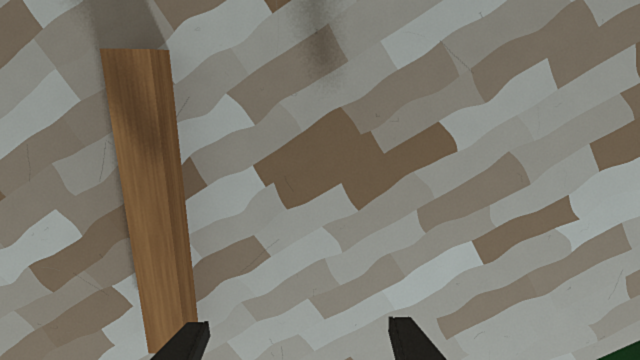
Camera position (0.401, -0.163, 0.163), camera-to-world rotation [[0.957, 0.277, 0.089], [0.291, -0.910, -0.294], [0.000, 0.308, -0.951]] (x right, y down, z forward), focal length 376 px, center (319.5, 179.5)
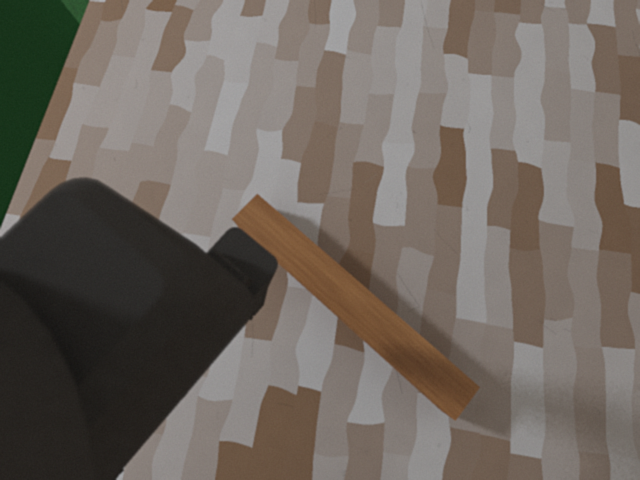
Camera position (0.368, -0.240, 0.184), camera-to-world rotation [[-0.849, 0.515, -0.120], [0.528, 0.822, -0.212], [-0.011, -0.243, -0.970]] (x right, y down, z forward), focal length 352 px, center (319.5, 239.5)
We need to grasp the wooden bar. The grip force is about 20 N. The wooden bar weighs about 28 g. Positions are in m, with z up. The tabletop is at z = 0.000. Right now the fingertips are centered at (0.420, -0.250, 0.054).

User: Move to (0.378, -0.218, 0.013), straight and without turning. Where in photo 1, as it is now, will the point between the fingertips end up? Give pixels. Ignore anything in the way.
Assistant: (230, 173)

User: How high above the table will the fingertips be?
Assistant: 0.013 m

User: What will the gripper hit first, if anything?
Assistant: The wooden bar
